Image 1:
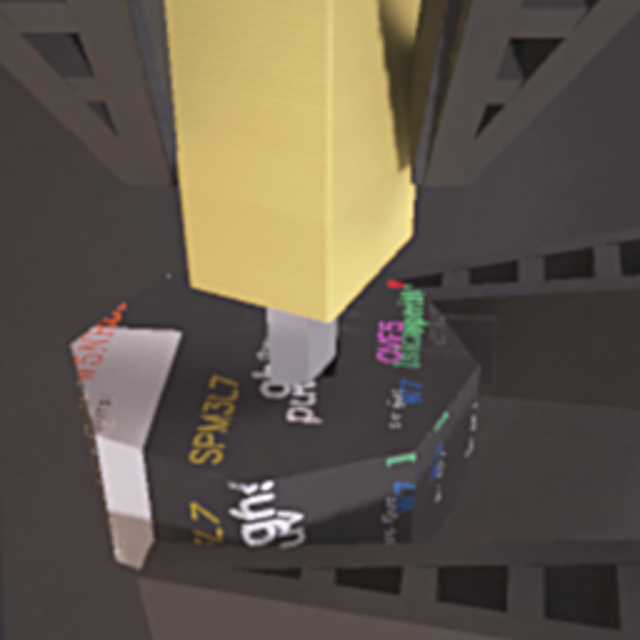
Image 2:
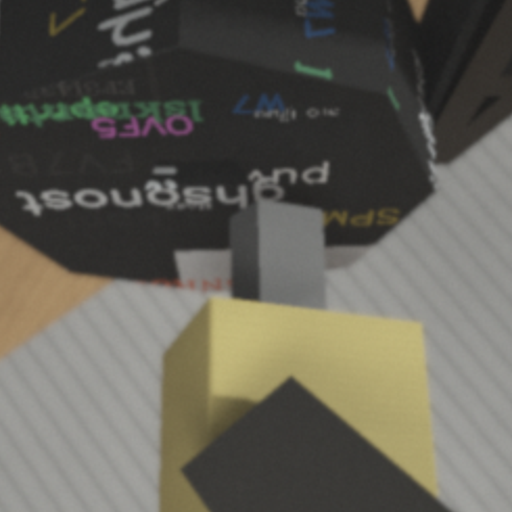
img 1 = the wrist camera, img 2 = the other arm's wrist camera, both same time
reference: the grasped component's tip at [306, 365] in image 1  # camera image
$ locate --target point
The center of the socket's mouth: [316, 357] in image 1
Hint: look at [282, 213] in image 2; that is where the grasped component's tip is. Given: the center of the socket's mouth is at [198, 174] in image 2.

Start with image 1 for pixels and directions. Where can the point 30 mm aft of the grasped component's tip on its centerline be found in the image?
[302, 44]
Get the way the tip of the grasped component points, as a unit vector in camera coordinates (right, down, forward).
[-0.03, 0.76, 0.65]
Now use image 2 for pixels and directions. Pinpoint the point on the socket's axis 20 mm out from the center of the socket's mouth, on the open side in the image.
[199, 400]
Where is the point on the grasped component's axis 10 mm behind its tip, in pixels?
[286, 324]
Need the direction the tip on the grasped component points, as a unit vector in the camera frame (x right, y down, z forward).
[-0.02, -0.96, 0.27]
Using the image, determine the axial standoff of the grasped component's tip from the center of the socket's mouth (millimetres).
3.7 mm
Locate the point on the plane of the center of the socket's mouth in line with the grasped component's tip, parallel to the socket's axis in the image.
[281, 174]
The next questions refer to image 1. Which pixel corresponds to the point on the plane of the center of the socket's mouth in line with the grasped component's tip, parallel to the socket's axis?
[306, 397]
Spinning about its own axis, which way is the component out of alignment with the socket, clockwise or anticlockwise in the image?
It's out clockwise.
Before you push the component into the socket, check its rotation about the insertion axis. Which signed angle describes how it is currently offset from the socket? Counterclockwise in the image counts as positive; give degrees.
-21°
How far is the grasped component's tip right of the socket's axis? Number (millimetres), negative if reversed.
-1.0
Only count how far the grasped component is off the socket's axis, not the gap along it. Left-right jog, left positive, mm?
-1.0 mm
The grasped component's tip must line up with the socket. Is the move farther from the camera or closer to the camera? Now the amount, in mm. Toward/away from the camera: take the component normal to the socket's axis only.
farther, 7.0 mm
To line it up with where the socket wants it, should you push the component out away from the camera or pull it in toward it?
Push out
